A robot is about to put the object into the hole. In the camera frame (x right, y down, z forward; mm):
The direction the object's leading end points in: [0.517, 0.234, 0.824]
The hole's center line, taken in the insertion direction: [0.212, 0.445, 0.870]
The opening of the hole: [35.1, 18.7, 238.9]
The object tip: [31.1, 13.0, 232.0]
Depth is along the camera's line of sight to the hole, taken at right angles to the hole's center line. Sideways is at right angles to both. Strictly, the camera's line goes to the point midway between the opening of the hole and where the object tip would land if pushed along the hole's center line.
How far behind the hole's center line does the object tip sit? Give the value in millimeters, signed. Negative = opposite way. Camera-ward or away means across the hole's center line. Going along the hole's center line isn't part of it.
2.3
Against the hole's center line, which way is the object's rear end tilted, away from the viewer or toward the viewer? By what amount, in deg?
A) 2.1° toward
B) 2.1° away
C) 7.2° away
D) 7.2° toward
D
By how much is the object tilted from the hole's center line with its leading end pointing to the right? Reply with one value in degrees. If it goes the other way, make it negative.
20.3
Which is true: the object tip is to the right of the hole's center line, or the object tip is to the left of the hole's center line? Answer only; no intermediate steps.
left
